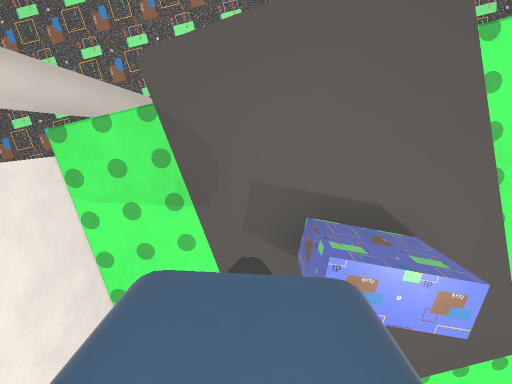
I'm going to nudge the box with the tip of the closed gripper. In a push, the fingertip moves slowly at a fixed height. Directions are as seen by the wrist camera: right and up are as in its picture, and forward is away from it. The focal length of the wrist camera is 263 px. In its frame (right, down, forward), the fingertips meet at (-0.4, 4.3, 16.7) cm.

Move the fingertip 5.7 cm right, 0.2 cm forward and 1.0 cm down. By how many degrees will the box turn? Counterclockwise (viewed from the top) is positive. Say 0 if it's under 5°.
0
